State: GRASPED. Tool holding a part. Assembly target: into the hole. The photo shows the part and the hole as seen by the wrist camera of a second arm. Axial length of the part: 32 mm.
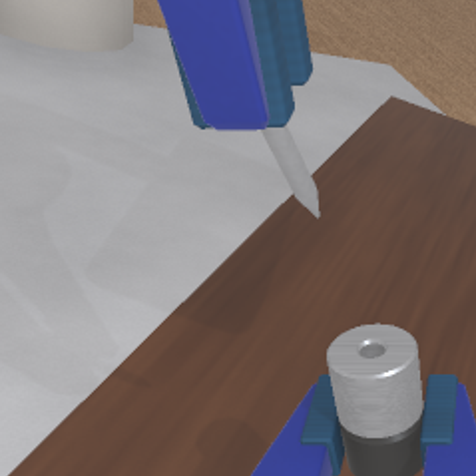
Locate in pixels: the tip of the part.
(318, 216)
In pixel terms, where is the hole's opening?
(371, 348)
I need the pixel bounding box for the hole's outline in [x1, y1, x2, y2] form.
[359, 341, 384, 356]
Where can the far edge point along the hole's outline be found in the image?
(370, 341)
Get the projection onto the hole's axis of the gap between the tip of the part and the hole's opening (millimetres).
22.2 mm
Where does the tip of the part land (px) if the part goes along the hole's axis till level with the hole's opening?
(343, 354)
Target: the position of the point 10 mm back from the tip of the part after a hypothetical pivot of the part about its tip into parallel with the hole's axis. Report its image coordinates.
(304, 139)
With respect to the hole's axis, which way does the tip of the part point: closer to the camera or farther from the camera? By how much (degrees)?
Farther, 16°
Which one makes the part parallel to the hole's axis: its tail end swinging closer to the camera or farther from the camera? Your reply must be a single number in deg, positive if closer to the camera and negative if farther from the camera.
-16
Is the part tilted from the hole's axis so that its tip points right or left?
Right
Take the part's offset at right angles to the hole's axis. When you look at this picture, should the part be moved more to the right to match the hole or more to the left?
right
